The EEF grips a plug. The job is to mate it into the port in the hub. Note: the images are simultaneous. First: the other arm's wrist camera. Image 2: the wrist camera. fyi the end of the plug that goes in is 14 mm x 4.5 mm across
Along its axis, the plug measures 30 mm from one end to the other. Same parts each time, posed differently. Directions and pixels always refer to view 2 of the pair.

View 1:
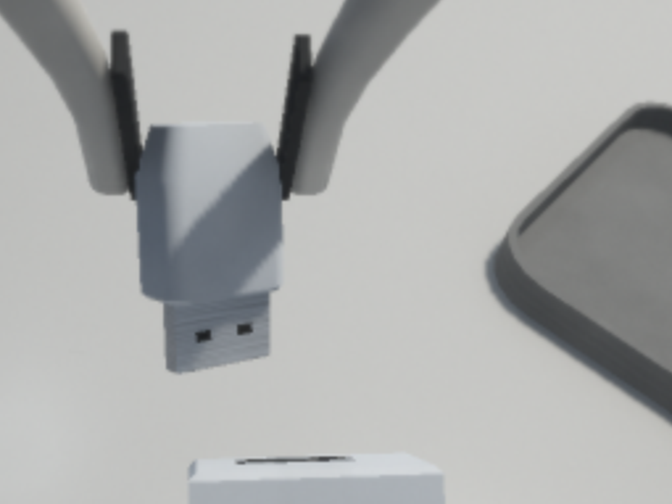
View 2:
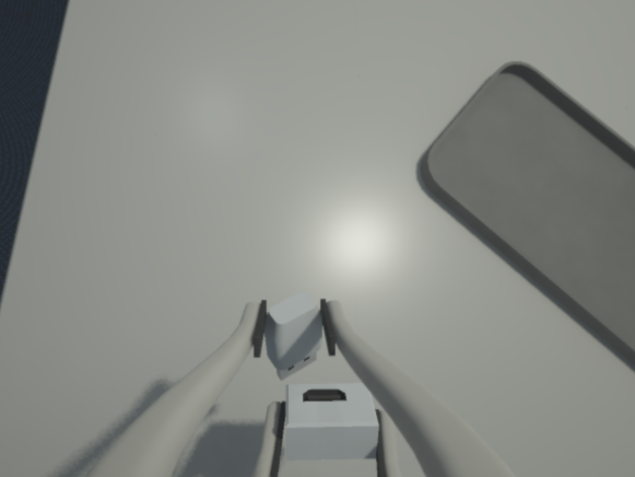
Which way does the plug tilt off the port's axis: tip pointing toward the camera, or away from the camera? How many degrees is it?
away, 15 deg
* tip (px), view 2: (295, 365)
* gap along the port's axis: 13 mm

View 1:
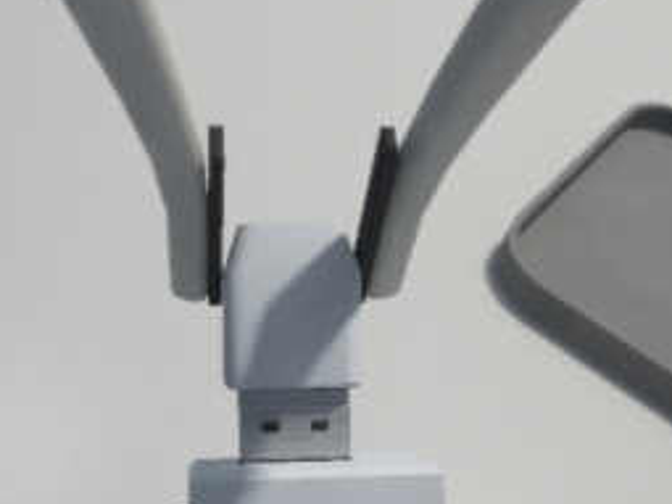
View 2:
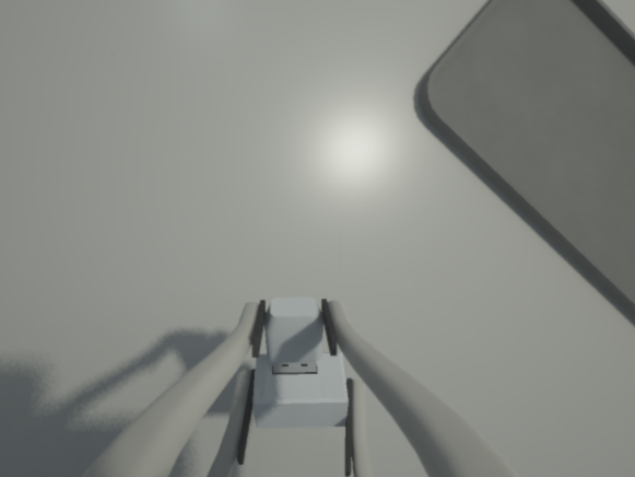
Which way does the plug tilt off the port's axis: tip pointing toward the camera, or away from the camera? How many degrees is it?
0 deg
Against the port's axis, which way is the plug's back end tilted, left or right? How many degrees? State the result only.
0 deg
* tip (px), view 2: (294, 366)
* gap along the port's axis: 0 mm

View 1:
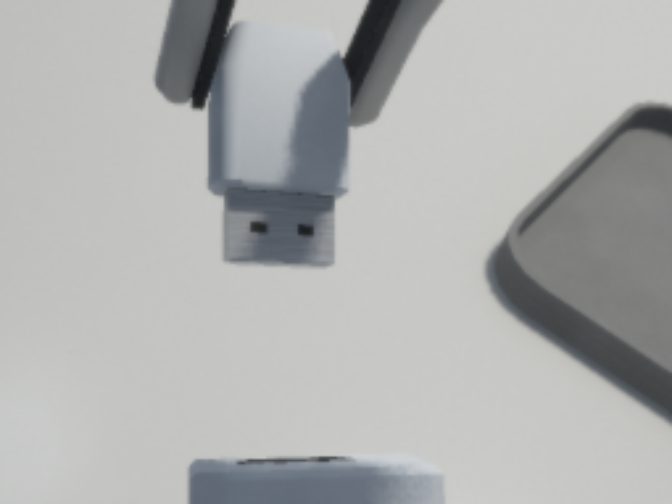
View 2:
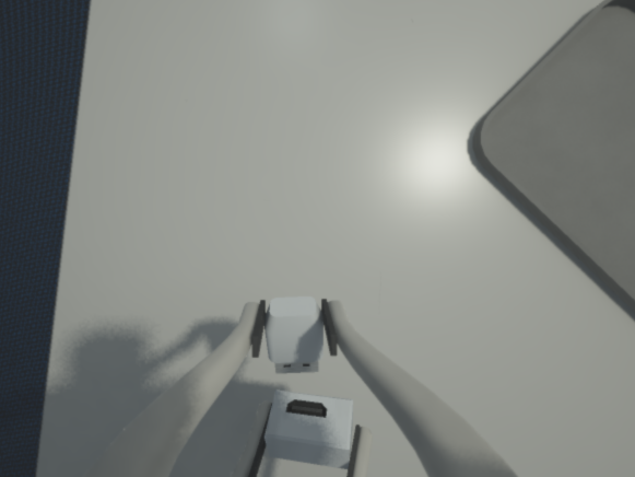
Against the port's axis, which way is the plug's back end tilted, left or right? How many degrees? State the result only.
right, 2 deg
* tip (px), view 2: (297, 367)
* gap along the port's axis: 25 mm

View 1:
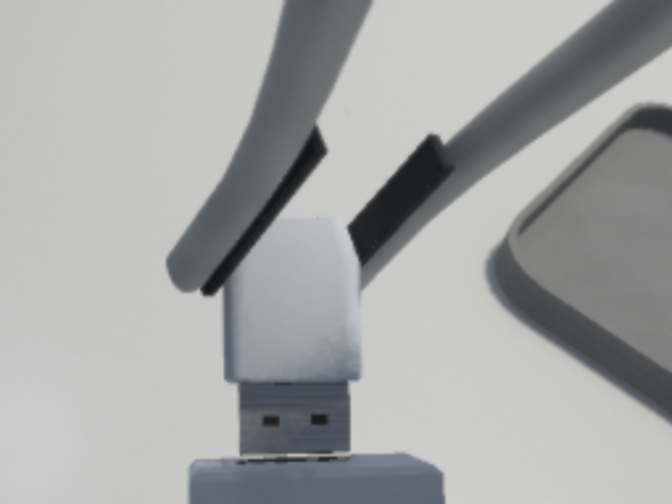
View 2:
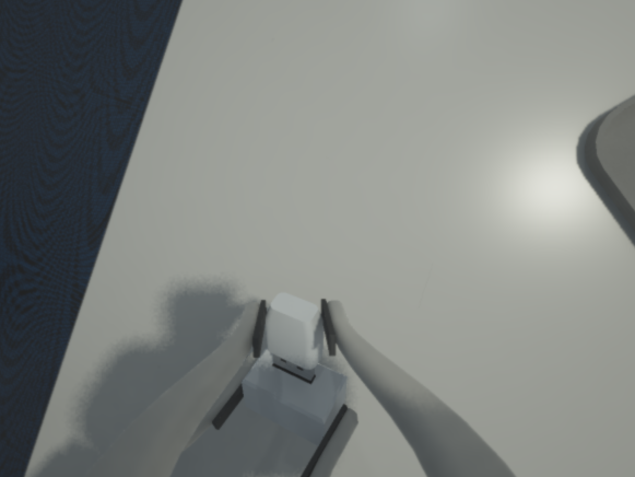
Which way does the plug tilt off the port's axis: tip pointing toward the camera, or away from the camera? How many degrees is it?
0 deg
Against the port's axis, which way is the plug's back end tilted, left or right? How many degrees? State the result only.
0 deg
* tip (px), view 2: (295, 366)
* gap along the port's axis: 1 mm
